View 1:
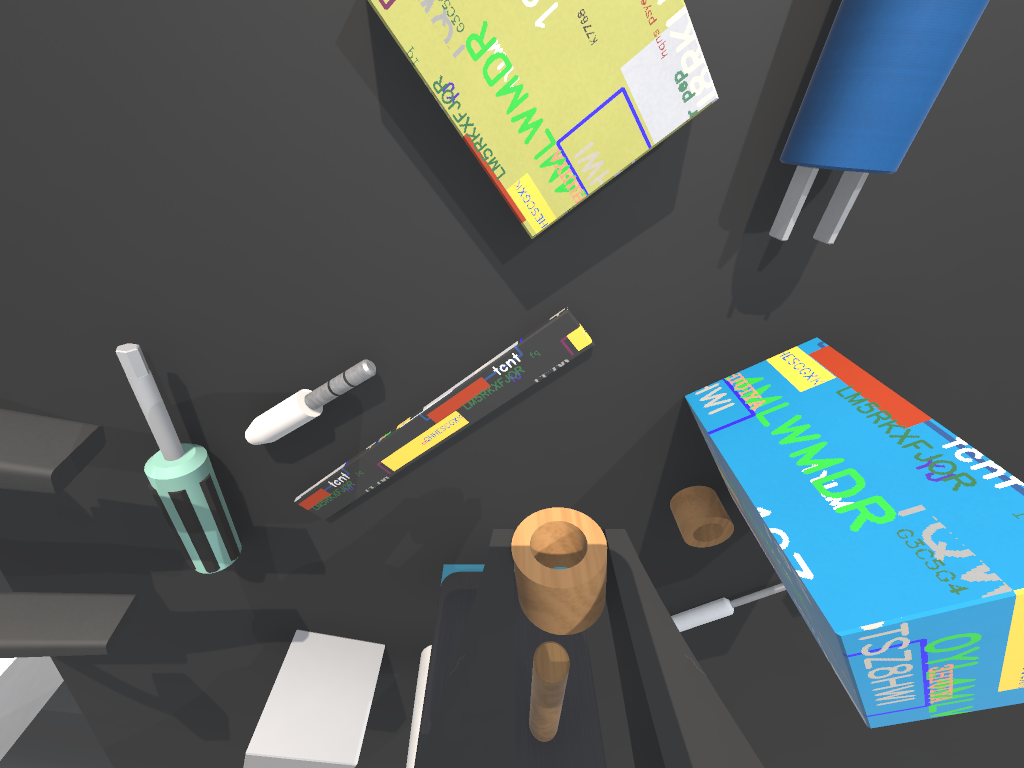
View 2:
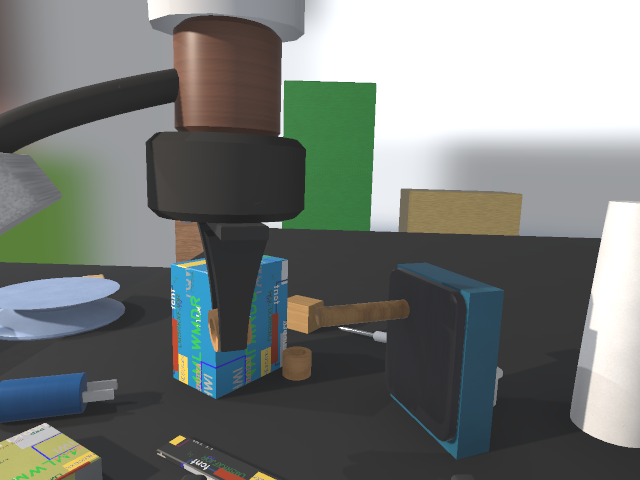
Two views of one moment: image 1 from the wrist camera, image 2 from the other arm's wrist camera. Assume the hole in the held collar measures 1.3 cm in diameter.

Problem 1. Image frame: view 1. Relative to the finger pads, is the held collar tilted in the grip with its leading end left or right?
right

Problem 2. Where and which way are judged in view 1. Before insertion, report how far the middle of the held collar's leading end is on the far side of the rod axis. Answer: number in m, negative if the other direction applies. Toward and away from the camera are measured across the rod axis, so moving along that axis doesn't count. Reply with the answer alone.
-0.0003

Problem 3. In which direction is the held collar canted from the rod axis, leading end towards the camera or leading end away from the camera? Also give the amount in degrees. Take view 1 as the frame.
towards, 4°

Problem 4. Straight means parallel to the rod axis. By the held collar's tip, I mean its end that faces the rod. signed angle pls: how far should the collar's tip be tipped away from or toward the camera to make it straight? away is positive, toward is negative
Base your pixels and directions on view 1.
+4°

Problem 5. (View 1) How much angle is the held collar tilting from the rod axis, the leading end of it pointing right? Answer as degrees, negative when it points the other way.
7

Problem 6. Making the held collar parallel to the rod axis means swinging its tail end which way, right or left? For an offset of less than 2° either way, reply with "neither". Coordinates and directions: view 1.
right

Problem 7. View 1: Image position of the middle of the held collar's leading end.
[561, 590]

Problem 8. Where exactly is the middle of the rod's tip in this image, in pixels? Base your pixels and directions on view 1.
[551, 660]

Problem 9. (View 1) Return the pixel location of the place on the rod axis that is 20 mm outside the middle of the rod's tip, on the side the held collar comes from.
[555, 629]

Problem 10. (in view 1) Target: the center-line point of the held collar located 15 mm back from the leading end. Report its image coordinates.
[558, 550]

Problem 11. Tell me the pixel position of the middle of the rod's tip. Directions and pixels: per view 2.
[318, 317]

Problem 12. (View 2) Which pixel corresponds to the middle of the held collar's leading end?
[245, 323]

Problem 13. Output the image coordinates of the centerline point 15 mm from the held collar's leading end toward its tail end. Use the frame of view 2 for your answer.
[217, 330]

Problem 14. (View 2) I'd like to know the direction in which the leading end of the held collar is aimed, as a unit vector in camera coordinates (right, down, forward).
[0.89, -0.13, 0.44]

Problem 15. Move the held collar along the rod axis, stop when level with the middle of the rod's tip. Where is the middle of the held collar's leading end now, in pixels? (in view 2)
[318, 316]

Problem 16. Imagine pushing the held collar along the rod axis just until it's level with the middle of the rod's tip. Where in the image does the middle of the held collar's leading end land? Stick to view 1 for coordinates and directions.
[551, 661]
